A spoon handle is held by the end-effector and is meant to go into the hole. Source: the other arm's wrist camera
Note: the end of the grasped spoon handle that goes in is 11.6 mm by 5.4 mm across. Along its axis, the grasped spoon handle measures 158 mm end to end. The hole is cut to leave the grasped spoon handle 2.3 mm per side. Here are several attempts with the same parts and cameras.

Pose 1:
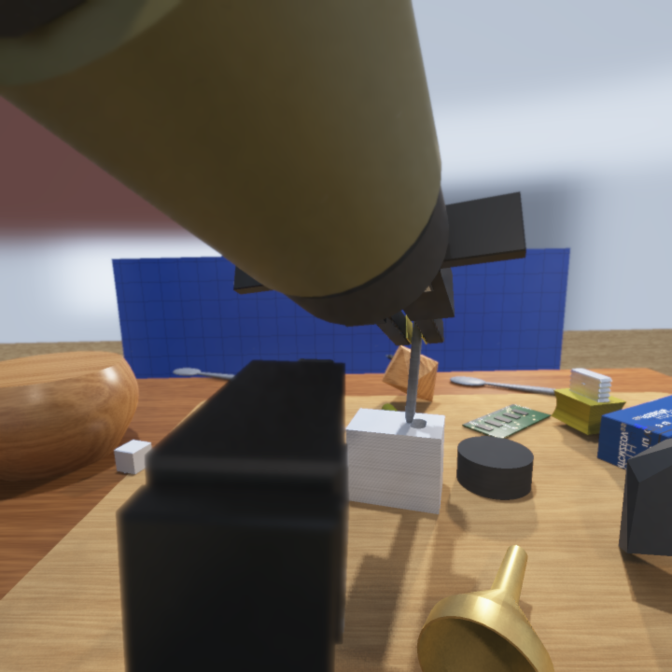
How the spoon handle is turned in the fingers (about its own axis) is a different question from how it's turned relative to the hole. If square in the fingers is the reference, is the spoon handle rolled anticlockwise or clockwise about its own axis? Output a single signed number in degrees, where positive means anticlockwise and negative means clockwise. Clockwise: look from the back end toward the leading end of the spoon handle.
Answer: 0

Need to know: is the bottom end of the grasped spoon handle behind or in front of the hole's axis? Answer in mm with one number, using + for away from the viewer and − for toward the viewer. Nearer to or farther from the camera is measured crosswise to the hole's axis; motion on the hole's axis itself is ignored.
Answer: 0.7

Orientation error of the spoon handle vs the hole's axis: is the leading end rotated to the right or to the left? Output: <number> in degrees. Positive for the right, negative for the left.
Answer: -4

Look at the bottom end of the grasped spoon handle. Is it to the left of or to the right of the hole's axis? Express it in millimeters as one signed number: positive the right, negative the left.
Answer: -5.4

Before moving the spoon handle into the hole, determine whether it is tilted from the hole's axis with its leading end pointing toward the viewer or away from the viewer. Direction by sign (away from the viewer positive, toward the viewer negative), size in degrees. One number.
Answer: 0

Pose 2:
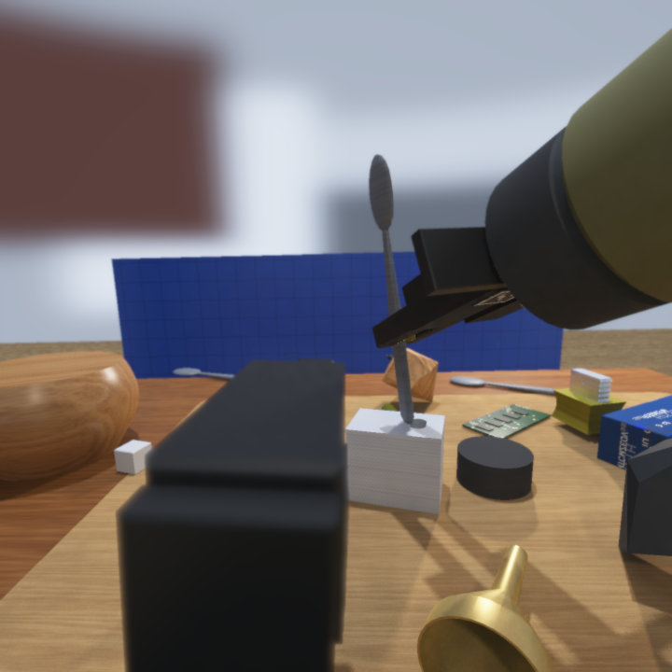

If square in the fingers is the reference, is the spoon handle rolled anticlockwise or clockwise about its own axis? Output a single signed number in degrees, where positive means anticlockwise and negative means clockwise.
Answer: -3

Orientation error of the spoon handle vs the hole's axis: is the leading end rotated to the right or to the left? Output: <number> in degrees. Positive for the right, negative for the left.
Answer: 7

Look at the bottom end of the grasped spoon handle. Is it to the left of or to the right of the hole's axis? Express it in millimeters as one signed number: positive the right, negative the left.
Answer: -6.2

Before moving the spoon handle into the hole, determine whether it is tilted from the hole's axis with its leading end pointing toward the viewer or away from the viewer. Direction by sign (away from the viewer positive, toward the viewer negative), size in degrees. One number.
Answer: -1

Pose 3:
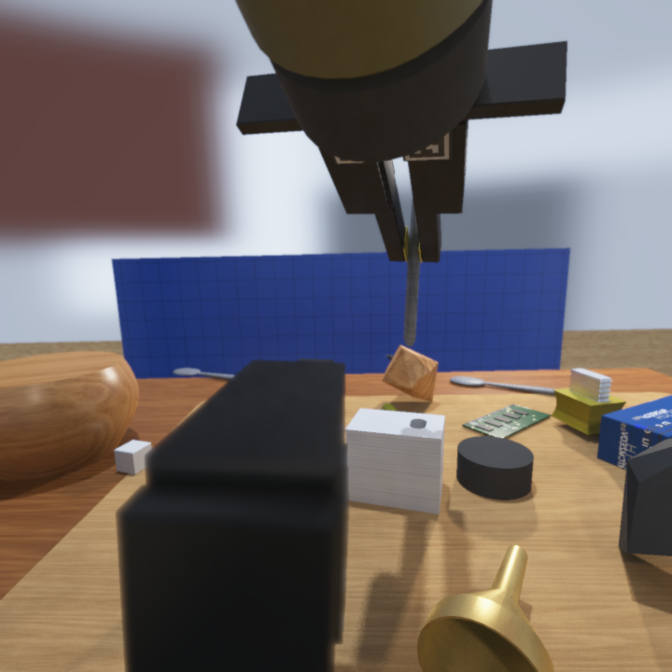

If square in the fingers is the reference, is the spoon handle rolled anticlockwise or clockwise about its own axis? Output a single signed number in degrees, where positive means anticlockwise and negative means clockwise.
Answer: 22

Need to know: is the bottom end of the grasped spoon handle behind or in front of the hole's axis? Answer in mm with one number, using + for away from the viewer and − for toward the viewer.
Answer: 1.0

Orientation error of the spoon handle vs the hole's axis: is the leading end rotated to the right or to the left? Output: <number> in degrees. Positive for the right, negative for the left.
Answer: -2

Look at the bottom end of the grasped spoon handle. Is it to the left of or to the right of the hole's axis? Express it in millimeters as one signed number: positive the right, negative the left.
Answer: -6.2

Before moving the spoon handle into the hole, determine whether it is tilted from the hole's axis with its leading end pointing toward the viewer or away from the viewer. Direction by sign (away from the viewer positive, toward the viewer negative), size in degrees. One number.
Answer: 1

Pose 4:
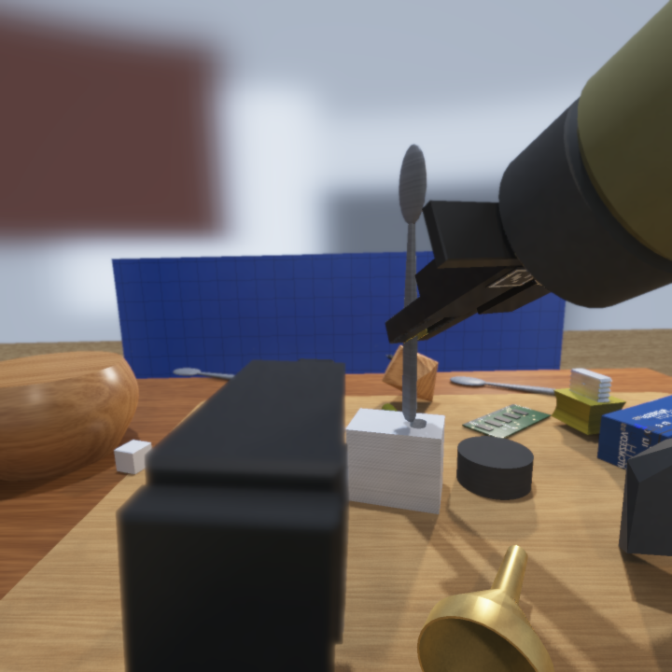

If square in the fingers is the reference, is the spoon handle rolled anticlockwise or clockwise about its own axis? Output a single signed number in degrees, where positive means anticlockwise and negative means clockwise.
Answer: 0

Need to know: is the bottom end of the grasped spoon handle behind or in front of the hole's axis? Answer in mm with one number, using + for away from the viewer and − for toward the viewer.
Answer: -1.9

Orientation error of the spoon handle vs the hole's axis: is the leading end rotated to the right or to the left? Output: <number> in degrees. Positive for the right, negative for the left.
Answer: 0

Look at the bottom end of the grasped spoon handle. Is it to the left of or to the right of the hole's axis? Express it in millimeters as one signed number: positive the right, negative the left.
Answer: -5.6

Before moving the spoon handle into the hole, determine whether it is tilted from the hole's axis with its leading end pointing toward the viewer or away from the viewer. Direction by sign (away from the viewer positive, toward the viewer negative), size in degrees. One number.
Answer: 0

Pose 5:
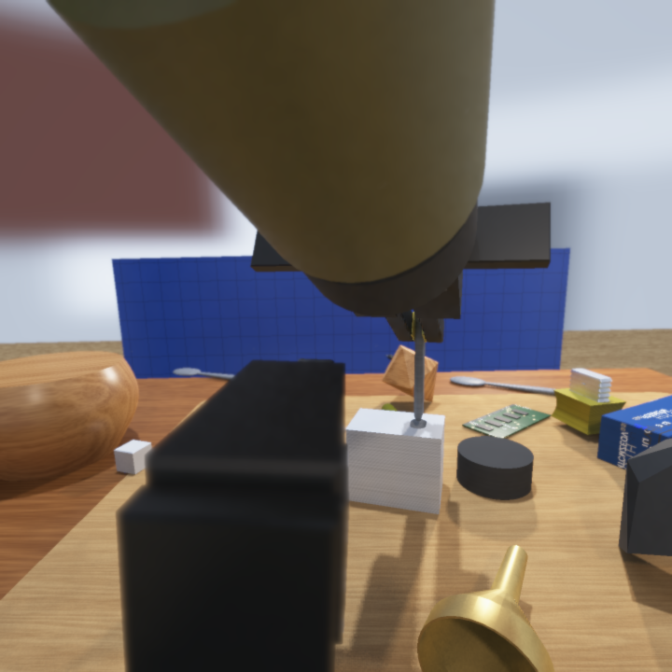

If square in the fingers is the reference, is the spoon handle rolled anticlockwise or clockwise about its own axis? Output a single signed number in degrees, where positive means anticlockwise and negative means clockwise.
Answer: 0

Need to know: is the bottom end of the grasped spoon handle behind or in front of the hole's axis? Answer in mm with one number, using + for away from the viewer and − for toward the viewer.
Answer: 2.7

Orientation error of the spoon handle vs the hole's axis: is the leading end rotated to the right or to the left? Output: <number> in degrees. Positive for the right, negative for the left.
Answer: 0

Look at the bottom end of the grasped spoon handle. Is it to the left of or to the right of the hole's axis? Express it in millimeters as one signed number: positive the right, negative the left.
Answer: 0.2

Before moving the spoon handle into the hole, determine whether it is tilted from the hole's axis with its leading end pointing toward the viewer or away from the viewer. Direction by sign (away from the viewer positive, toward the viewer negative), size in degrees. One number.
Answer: 0

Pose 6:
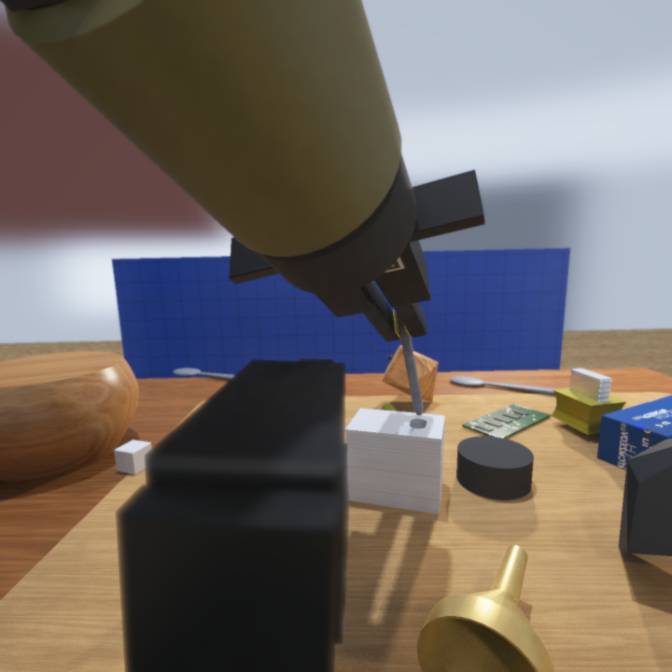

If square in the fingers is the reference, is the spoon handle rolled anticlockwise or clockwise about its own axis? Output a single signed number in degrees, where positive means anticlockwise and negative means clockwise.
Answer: 0

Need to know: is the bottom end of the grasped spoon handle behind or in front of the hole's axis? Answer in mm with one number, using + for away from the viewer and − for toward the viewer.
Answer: 10.1

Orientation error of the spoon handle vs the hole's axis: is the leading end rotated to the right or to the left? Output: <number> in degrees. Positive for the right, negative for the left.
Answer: 11

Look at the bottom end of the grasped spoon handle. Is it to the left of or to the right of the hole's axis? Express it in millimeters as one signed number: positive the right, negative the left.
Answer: 0.8

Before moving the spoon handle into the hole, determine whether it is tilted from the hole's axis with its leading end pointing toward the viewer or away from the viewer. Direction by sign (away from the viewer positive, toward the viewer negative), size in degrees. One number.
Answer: -5

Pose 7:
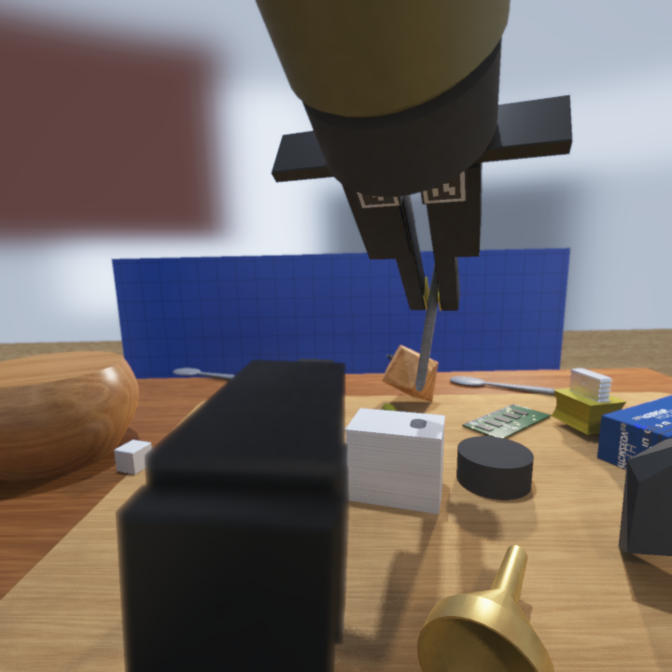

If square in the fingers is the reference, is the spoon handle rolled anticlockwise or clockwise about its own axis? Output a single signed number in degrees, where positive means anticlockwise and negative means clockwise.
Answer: 0

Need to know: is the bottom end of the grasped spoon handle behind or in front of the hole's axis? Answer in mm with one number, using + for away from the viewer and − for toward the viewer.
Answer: 4.5

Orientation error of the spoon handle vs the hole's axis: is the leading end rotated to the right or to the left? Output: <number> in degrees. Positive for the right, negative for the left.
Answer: -7

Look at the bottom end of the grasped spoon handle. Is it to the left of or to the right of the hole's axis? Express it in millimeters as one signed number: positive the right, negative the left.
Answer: 0.4

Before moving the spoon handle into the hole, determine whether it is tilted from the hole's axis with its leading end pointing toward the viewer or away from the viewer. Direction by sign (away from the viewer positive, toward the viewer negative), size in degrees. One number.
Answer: 1
